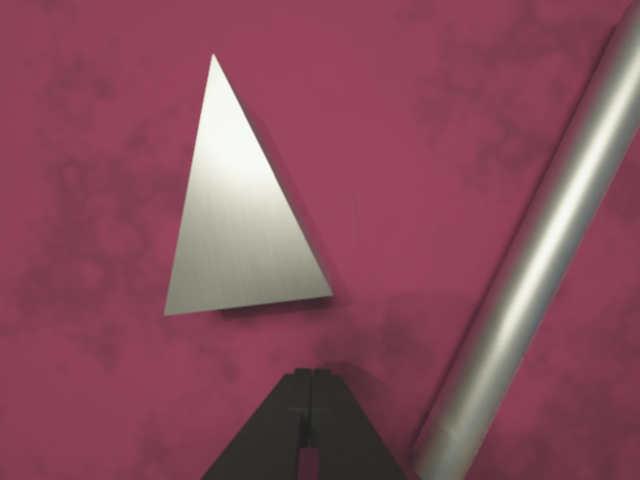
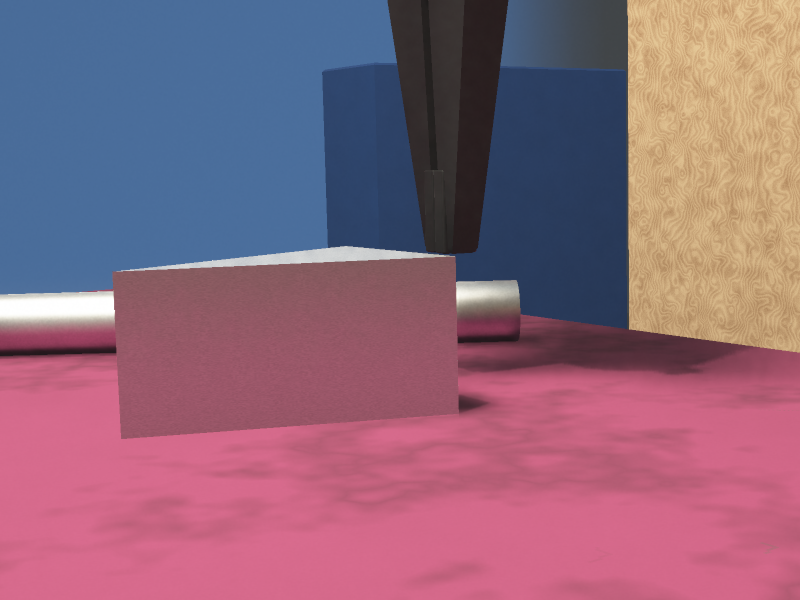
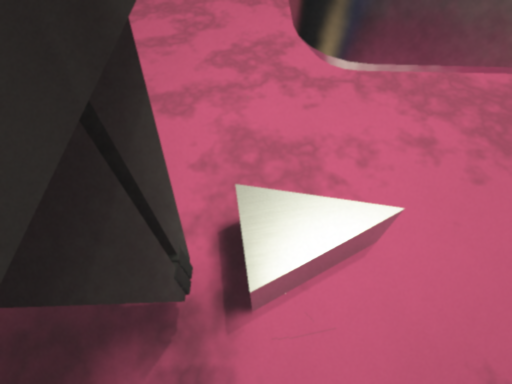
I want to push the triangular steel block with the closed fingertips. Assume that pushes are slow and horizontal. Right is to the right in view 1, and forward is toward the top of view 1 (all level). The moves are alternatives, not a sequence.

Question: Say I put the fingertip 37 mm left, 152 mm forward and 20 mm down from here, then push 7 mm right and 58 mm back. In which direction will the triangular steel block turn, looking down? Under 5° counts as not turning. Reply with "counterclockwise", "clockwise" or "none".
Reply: none

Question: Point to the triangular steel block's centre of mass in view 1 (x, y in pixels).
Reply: [250, 223]

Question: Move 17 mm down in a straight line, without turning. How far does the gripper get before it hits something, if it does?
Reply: All the way

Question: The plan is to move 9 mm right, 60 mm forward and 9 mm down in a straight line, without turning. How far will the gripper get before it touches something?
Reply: About 27 mm
